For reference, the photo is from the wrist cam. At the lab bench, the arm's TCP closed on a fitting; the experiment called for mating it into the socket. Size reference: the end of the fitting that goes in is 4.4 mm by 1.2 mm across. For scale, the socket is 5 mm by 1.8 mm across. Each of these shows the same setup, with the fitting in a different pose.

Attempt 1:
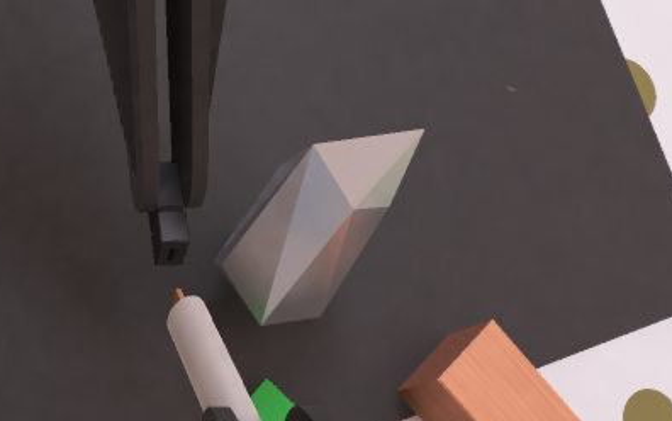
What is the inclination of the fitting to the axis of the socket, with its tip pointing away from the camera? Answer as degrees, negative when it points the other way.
17

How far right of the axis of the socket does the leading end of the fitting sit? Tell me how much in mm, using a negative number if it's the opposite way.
0
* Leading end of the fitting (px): (176, 295)
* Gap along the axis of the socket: 10 mm

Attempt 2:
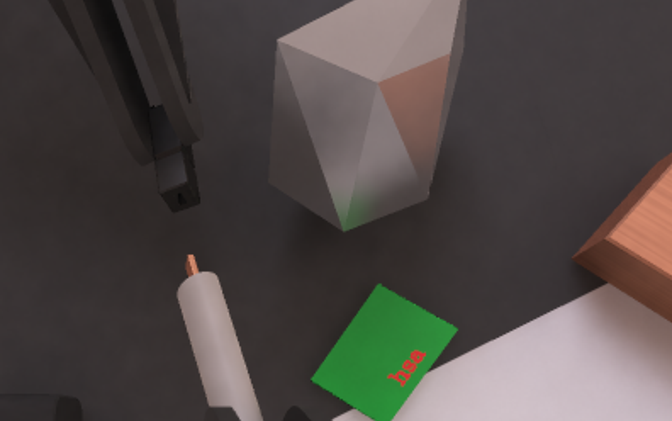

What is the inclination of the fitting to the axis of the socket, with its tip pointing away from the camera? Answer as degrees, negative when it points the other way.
4

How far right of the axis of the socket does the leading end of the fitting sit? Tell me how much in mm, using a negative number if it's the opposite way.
0
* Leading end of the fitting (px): (189, 260)
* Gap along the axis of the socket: 18 mm

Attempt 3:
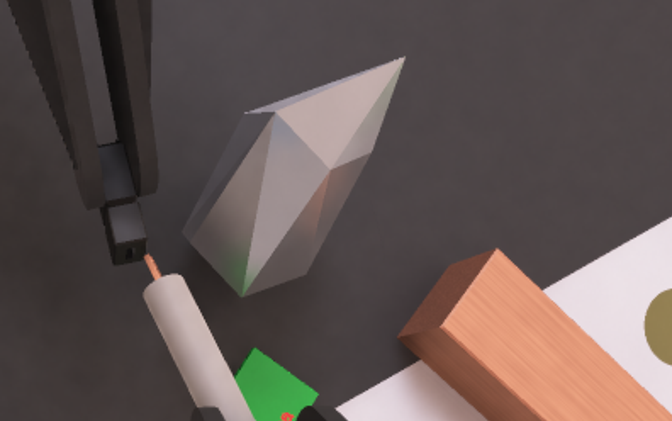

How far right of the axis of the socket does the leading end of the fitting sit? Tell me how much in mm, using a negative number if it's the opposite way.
3
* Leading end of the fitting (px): (148, 258)
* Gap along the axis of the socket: 2 mm

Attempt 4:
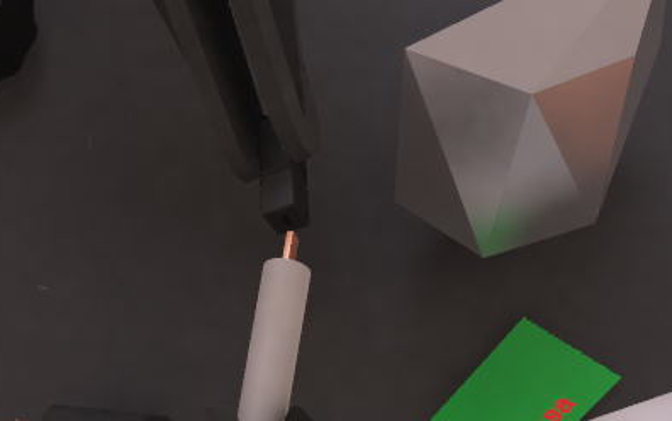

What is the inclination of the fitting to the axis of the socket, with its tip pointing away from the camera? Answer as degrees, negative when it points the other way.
-5

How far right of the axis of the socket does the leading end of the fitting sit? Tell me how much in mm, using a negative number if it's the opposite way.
1
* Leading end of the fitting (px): (292, 235)
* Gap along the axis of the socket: 6 mm

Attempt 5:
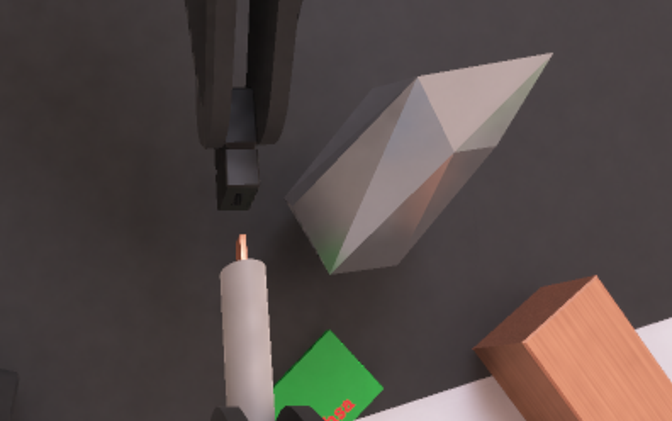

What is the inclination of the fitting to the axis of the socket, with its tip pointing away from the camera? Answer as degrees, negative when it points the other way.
0

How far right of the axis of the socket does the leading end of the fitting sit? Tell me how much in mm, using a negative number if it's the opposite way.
0
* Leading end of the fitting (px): (240, 238)
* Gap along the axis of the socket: 9 mm

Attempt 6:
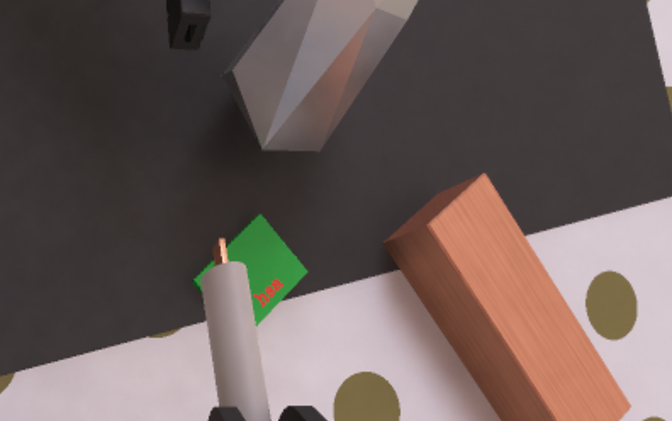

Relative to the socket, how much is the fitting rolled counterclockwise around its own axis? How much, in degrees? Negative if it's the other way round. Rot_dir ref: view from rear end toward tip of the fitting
0

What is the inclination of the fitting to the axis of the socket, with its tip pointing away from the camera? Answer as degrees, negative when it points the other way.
-1

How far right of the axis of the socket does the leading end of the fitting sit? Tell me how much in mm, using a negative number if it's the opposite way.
2
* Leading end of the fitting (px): (218, 243)
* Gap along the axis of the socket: 52 mm

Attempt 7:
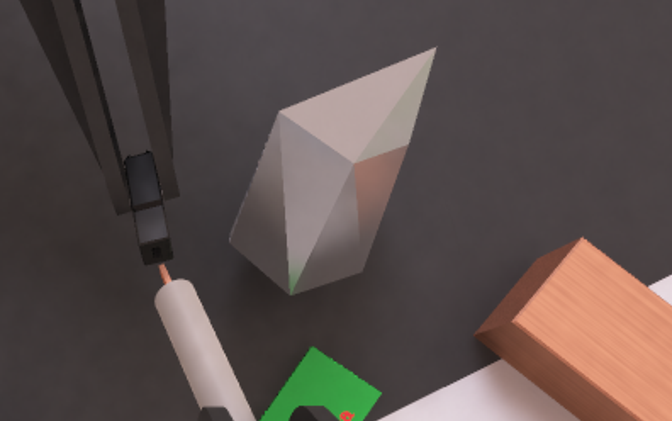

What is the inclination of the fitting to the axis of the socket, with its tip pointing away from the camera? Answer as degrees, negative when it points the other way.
5

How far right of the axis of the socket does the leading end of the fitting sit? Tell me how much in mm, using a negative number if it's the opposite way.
1
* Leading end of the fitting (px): (162, 269)
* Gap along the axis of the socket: 6 mm

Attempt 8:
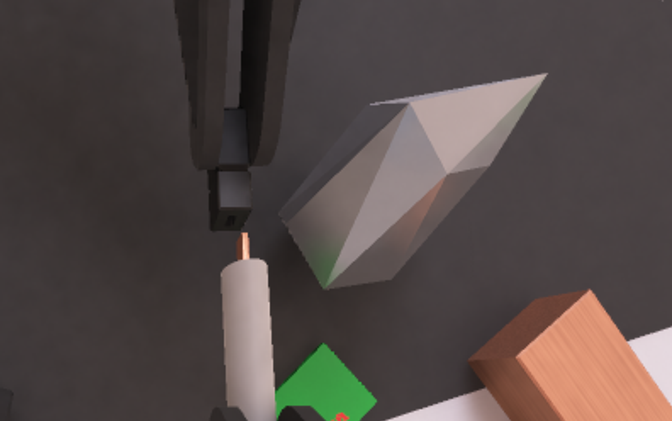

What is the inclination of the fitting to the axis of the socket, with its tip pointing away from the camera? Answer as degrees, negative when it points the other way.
0

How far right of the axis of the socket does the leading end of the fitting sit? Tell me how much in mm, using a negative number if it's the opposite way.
2
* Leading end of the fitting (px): (241, 237)
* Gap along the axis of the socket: 4 mm
